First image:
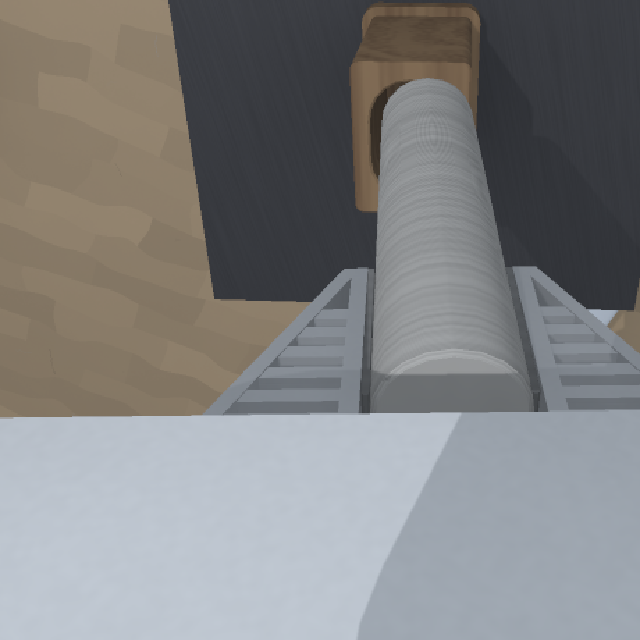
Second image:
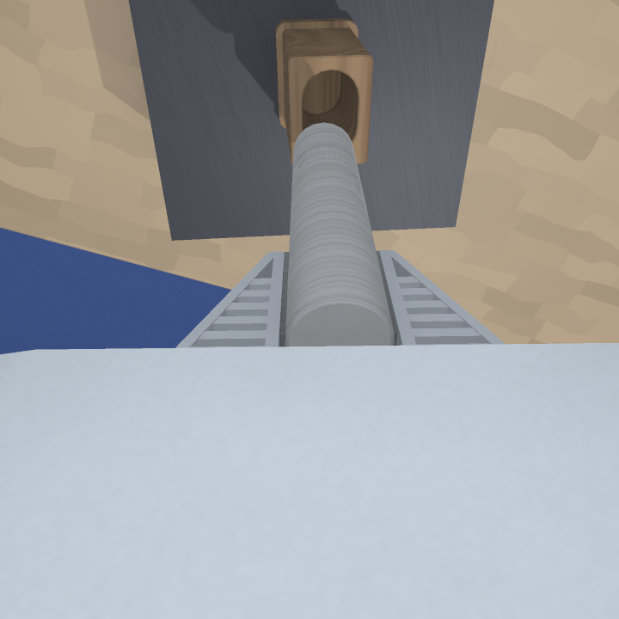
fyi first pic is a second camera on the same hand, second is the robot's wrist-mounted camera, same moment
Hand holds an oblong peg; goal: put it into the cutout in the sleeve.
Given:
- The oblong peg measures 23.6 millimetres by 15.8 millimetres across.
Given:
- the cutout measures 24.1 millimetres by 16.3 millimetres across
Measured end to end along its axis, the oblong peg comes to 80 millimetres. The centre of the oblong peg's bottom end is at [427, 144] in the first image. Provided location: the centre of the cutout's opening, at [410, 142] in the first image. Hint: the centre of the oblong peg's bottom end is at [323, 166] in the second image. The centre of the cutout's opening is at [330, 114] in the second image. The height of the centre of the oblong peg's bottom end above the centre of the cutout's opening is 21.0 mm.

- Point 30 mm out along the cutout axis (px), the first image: [399, 202]
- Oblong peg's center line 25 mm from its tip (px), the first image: [431, 206]
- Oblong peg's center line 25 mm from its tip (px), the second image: [326, 206]
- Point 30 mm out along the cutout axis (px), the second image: [344, 152]
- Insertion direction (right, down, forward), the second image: [-0.08, -0.59, 0.80]
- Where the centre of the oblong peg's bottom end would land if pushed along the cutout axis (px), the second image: [315, 138]
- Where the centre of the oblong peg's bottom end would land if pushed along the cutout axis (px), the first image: [431, 107]
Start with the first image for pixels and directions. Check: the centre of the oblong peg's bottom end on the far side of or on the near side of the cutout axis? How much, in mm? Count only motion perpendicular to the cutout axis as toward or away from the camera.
Near side, 7.7 mm
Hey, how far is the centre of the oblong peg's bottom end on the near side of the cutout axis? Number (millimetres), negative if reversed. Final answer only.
7.7
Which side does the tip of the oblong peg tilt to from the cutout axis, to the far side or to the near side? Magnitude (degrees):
Near side, 0.9°
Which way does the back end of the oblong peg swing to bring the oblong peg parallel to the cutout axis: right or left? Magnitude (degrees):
Left, 4.5°
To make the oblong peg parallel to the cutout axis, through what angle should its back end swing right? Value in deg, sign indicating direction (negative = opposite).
-4.5
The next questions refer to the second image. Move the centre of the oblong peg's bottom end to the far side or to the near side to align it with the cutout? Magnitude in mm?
Near side, 5.5 mm
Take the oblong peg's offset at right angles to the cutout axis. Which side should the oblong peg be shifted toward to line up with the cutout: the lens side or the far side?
the lens side
